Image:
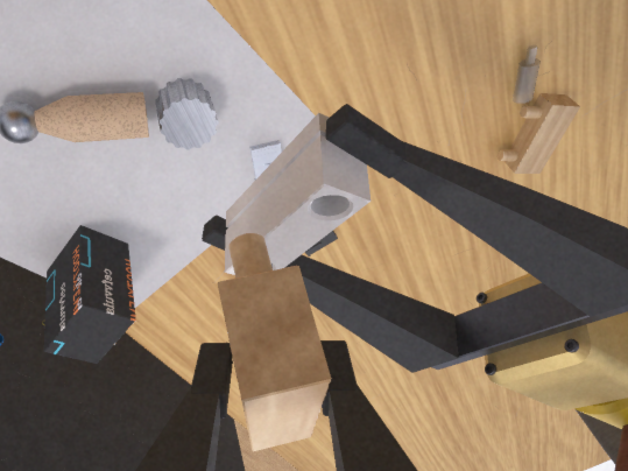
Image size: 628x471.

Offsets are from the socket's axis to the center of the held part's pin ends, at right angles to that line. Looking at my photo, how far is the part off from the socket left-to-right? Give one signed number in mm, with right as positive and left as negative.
-11.3 mm

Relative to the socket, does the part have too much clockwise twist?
No.

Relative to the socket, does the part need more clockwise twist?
Yes.

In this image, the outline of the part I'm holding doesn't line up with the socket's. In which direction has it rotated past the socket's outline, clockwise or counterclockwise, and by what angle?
Counterclockwise, 31°.

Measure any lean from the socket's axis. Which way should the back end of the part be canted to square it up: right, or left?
It should be canted left.

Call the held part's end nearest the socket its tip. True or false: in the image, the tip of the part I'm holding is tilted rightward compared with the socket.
False
